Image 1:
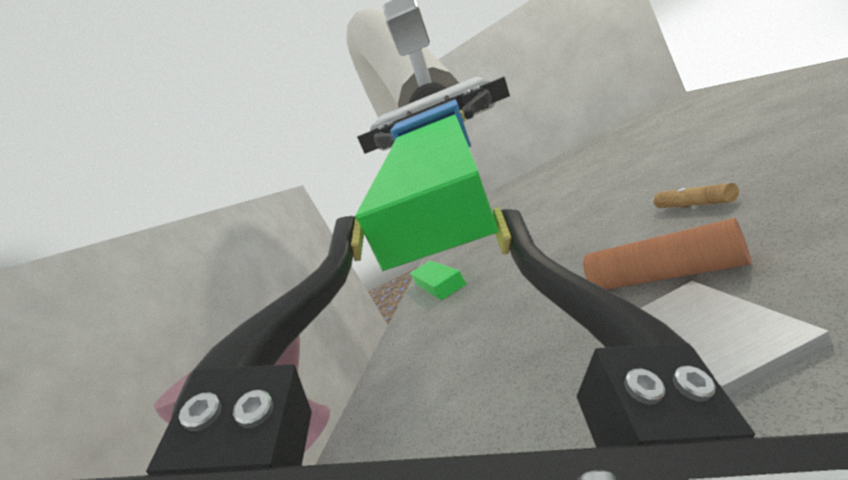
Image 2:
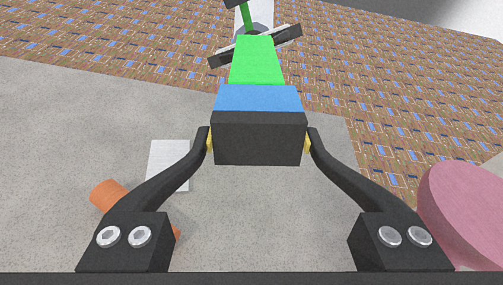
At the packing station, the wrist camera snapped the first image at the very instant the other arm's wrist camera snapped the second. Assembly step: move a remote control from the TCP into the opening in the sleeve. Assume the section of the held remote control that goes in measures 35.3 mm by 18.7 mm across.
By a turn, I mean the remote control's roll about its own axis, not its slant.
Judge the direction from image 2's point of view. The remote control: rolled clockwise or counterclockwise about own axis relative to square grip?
clockwise
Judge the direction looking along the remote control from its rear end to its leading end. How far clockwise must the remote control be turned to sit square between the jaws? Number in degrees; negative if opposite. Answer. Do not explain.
20
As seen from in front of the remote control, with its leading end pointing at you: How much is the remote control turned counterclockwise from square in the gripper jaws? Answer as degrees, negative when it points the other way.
-20
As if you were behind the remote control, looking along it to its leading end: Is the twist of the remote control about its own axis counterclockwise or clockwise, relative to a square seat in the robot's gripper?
counterclockwise
